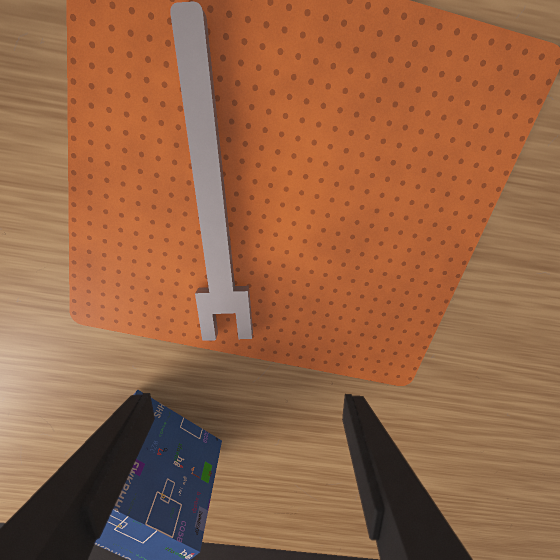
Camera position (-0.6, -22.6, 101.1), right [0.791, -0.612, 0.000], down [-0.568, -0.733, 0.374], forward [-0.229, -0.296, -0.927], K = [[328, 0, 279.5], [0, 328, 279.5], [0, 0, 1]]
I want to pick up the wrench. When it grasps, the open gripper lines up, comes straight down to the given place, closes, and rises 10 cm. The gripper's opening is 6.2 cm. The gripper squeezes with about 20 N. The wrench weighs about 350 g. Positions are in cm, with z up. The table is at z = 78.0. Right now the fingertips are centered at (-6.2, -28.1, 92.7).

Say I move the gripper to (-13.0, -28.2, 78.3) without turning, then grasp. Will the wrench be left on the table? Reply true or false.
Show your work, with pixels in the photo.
Open fingertips: (159, 313) and (238, 314)
Their height above the table: 0.3 cm
Way in: a finger hits the wrench at (237, 312).
Answer: true

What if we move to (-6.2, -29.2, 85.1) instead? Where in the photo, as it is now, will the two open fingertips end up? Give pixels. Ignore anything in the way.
(217, 317) and (330, 318)

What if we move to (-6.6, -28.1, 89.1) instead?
(177, 348) and (321, 349)
